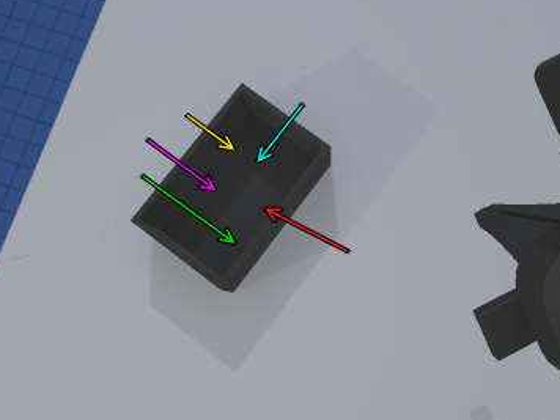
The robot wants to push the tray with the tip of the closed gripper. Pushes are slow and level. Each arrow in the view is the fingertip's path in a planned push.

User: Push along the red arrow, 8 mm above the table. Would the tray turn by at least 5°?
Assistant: No.
